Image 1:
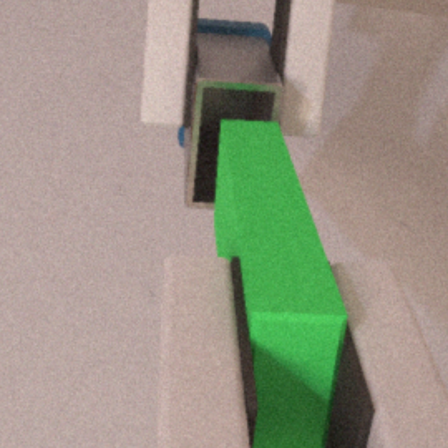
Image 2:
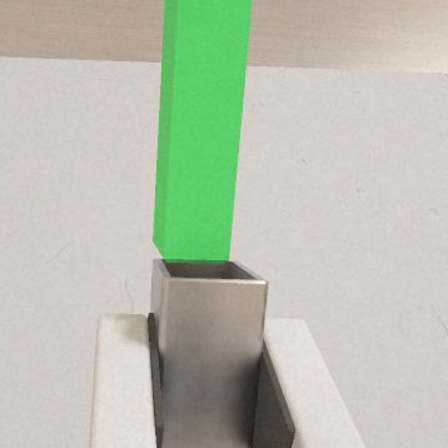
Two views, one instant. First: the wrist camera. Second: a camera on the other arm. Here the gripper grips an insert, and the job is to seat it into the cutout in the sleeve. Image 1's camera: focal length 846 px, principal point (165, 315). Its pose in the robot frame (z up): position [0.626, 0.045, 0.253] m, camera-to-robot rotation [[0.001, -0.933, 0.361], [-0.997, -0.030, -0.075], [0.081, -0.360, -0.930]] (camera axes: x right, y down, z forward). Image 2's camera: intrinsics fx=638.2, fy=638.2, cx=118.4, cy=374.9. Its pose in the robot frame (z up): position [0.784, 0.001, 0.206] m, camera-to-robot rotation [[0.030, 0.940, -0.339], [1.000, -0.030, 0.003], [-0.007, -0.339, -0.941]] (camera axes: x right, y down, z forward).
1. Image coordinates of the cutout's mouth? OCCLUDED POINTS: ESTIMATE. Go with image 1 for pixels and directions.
(232, 149)
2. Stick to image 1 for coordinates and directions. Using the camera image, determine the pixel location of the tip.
(244, 171)
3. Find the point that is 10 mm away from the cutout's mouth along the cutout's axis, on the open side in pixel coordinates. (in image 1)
(234, 166)
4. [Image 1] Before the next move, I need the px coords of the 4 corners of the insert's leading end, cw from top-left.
(224, 122), (273, 124), (263, 218), (217, 216)
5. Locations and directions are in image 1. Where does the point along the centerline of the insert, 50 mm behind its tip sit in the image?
(266, 277)
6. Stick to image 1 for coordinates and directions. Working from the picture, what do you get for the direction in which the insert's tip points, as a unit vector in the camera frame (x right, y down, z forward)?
[0.01, -0.49, 0.87]
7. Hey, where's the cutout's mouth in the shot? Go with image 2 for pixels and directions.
(204, 268)
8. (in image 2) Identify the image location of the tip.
(187, 254)
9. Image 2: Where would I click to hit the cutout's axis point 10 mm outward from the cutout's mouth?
(208, 214)
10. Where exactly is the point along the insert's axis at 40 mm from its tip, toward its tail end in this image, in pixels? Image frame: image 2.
(203, 23)
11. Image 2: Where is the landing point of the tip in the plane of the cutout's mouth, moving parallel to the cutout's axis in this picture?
(186, 265)
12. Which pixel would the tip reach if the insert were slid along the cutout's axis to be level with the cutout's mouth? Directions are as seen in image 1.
(243, 168)
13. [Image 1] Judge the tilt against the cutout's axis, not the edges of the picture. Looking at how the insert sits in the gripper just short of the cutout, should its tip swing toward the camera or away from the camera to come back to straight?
Its tip should swing 2.2° toward the camera.
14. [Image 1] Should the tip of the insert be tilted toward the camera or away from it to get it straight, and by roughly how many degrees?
Toward the camera, 2.2°
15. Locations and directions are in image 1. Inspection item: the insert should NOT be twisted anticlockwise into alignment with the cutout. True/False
True
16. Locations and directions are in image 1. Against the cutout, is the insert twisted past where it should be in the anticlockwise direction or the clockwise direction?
anticlockwise
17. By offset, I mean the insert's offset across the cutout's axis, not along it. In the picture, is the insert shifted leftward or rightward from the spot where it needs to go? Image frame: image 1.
It's shifted rightward.
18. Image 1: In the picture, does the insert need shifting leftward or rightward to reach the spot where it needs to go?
It needs shifting leftward.
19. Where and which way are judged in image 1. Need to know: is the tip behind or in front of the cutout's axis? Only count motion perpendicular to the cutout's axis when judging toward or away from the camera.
Behind
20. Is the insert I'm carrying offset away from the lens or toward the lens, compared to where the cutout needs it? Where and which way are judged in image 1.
It's offset away from the lens.
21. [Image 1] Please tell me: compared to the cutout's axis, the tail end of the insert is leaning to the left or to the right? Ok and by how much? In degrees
Right, 0.7 degrees
